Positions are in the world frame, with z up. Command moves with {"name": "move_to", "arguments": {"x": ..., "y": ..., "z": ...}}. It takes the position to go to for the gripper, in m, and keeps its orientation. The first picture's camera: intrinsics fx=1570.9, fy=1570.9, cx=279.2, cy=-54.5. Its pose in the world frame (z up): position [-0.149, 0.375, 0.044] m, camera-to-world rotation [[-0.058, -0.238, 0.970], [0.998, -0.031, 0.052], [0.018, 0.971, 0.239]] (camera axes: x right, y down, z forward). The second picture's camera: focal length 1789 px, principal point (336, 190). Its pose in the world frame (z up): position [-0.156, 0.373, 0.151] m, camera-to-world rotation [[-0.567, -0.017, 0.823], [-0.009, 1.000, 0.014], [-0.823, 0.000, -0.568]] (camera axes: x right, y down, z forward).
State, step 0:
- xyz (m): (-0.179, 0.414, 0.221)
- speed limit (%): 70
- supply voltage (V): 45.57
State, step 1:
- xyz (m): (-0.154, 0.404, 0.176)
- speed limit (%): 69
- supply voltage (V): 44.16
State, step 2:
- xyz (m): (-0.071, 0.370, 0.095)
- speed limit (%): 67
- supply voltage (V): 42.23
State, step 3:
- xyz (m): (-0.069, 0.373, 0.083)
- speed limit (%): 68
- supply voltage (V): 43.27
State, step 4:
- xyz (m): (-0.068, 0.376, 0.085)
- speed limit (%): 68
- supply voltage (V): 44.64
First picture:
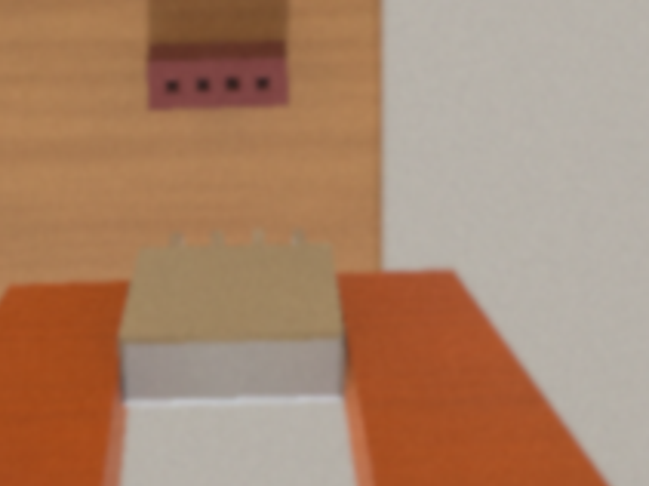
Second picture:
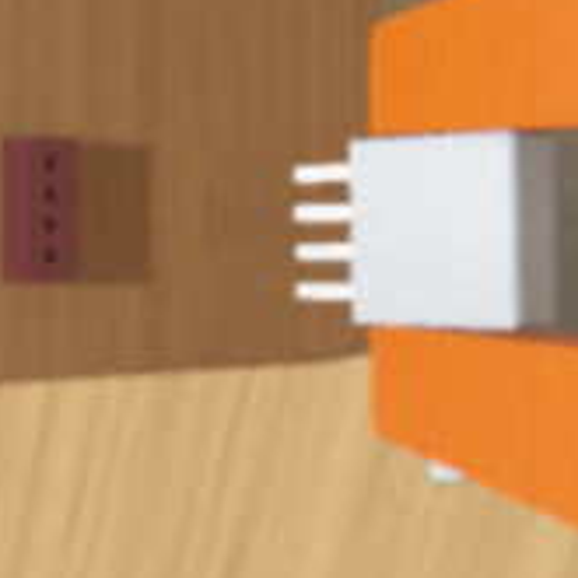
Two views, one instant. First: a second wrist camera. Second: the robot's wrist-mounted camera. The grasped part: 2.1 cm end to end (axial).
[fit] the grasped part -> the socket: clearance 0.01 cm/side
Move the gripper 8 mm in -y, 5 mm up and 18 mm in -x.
{"name": "move_to", "arguments": {"x": -0.086, "y": 0.368, "z": 0.090}}
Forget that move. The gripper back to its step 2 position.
{"name": "move_to", "arguments": {"x": -0.071, "y": 0.370, "z": 0.095}}
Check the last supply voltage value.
44.64 V
